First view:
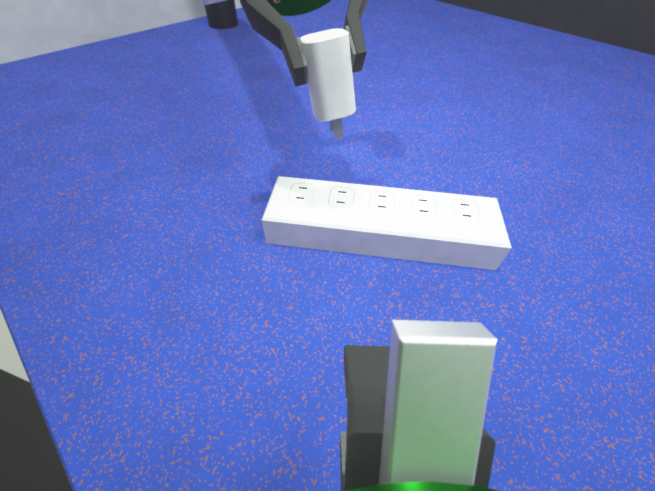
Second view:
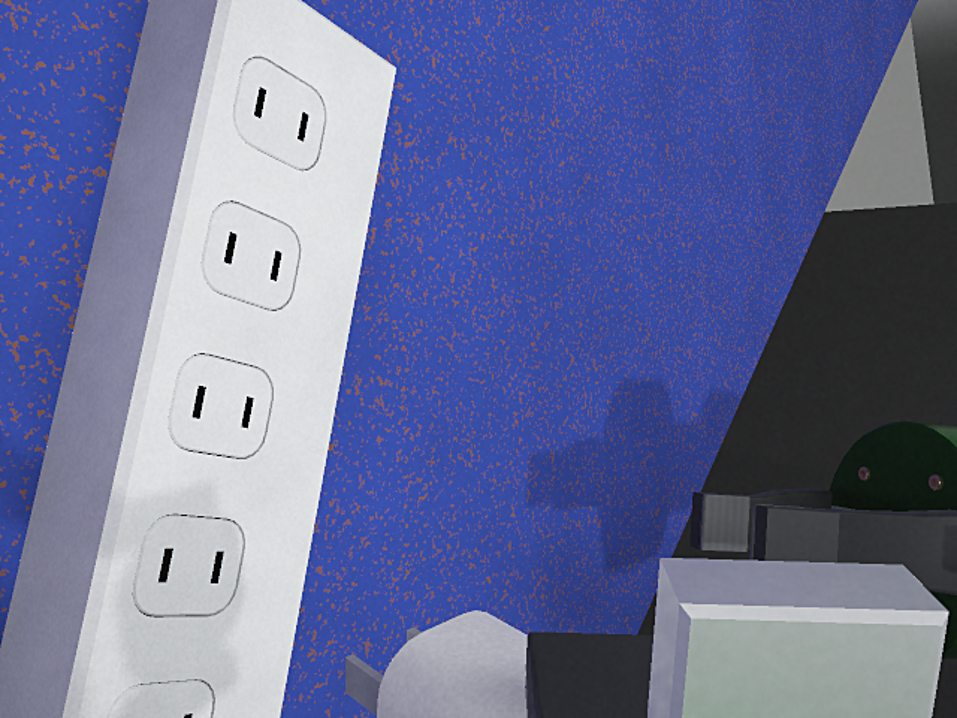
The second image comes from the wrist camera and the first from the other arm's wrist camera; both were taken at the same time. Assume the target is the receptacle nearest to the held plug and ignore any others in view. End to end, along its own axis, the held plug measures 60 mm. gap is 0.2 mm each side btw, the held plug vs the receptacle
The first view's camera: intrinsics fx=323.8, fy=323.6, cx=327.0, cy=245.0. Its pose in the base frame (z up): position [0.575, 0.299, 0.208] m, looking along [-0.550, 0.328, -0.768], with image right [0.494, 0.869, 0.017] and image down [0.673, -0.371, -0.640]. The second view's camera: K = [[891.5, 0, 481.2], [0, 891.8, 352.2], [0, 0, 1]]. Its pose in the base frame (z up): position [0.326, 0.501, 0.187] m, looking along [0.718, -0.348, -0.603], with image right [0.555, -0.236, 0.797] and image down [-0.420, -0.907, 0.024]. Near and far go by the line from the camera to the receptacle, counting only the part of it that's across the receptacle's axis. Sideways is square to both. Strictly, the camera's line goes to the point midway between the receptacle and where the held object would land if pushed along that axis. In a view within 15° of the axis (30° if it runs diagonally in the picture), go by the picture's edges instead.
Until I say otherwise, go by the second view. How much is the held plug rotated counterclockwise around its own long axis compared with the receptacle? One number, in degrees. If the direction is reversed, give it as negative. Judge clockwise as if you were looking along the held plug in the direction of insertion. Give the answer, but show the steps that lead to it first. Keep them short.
Across its tip, its midline runs from (343,673) to (412,642)
Matched to the receptacle, that would run from (346,658) to (409,657)
So it's rolled about 21° counterclockwise
So: 21
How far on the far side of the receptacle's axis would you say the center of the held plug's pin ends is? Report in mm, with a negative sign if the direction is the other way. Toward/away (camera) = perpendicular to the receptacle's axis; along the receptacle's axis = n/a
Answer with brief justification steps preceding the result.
The second view: tip at (379,657), receptacle at (192,566)
The first view: tip at (337,134), receptacle at (341,197)
Let g be the gap along the axis, d the offset away from the second view's camera, and s the offset downward in the second view
s ≈ 6.0 mm
In the second view it looks 33.7 mm out along the axis: 0.61 g + 0.79 d - 0.02 s = 33.7
In the first view it looks 42.8 mm out along the axis: 0.75 g - 0.64 d + 0.18 s = 42.8
Solving: g = 55.6 mm, d = -0.1 mm
So: -0.1
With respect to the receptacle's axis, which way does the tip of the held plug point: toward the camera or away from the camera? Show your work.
Tip at (379,657)
10 mm back along its center line: (417,684)
If it were straight, that would be at (424,672)
The difference has a component of 2.5 px toward the camera
At about 3.81 px/mm, that's 2.5 / 3.81 = 0.7 mm
Its back end leans asin(0.7 / 10) = 4° that way, so its tip points away from the camera
So: Away
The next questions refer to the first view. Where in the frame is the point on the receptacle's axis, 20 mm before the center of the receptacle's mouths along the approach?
(342,177)
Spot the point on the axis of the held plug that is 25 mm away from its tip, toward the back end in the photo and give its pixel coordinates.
(332,97)
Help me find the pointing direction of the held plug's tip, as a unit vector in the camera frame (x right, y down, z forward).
[0.16, 0.73, 0.67]
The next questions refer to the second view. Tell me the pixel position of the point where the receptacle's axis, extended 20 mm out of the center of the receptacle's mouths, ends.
(254,583)
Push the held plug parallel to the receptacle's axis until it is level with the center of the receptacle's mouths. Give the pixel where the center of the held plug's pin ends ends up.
(181,595)
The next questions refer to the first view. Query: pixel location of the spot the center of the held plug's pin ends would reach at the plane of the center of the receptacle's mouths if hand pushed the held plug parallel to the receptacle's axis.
(334,195)
